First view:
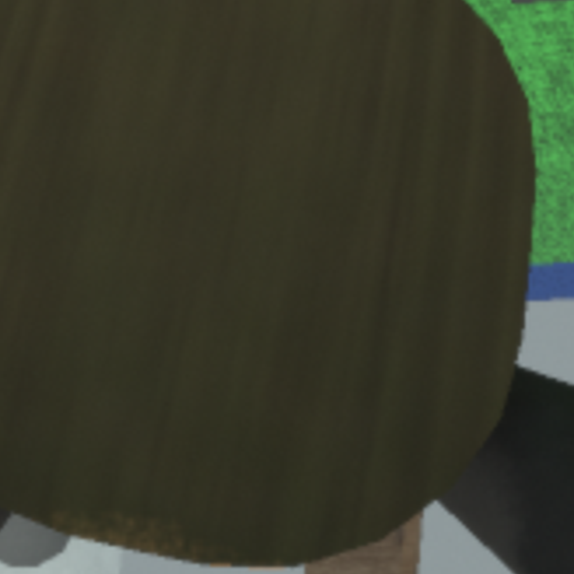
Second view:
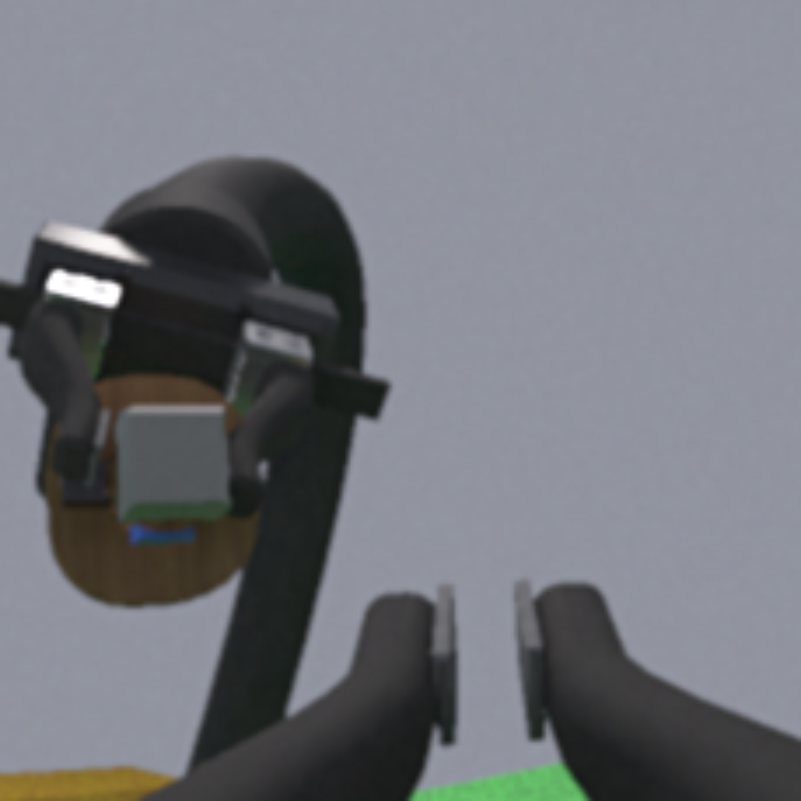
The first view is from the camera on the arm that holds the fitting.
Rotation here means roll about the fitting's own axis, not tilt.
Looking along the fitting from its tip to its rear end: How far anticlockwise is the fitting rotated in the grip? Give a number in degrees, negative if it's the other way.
15
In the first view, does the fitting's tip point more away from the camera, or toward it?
away
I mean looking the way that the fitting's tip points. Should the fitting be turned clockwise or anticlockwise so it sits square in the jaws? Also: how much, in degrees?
15 deg anticlockwise
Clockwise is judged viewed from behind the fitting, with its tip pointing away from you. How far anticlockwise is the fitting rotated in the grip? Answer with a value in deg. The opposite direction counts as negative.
-15
